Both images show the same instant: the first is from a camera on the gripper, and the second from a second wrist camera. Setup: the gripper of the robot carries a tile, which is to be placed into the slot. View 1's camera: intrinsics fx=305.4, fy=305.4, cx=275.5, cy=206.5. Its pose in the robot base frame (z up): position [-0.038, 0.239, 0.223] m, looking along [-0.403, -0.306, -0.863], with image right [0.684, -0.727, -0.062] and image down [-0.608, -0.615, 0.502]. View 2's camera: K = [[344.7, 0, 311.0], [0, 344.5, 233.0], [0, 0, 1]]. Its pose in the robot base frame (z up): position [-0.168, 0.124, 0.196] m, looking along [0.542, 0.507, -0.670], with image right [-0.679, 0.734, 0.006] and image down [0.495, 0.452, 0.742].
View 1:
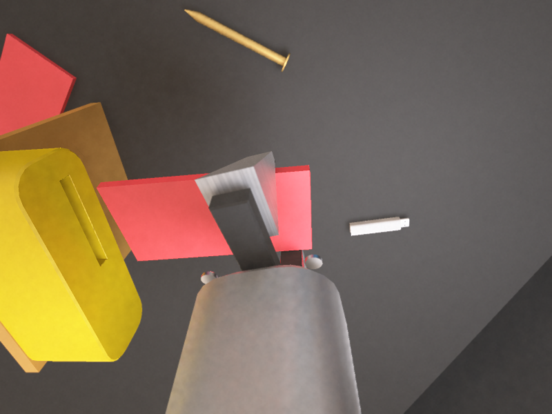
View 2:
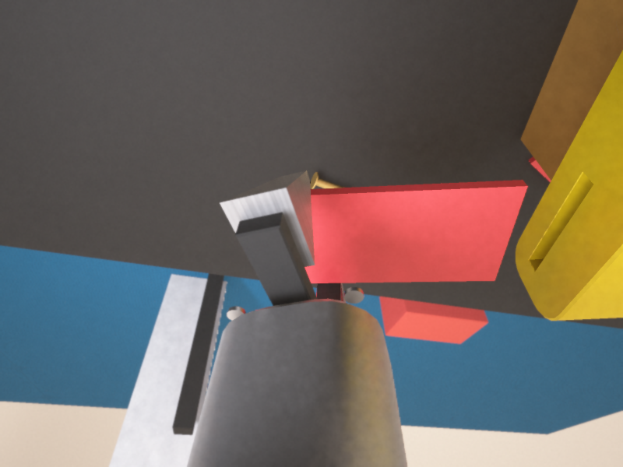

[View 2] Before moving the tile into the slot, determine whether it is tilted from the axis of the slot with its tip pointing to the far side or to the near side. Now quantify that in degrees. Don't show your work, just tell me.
Near side, 3 degrees

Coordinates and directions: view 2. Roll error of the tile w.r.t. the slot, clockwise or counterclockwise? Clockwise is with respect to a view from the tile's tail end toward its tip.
Counterclockwise

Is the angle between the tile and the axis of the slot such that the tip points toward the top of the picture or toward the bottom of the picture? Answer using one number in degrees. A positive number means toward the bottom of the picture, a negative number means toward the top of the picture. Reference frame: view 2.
2

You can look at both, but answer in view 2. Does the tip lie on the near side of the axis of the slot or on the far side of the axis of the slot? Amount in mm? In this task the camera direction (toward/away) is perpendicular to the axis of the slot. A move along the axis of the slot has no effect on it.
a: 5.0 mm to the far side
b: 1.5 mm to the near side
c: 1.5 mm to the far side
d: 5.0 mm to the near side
b

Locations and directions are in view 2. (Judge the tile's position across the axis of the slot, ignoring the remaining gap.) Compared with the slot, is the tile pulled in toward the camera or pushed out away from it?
Pulled in

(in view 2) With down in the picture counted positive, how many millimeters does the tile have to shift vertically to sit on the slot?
-1.7 mm
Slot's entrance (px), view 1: [86, 223]
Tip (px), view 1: [120, 225]
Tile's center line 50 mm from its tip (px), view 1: [228, 217]
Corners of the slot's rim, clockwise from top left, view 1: [60, 181], [69, 175], [107, 258], [100, 266]
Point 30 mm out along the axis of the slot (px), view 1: [147, 221]
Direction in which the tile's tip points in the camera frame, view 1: [-1.00, 0.08, 0.05]
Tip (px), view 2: [507, 235]
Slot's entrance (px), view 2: [555, 227]
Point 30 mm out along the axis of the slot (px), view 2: [473, 232]
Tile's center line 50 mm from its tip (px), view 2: [371, 238]
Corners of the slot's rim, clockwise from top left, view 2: [582, 172], [592, 184], [534, 271], [528, 259]
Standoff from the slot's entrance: 18.2 mm
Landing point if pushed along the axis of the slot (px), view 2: [558, 232]
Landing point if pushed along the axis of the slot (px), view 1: [83, 226]

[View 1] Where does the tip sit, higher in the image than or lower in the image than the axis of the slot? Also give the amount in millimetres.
Lower, 1.2 mm

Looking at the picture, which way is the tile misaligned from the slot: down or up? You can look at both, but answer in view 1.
Down
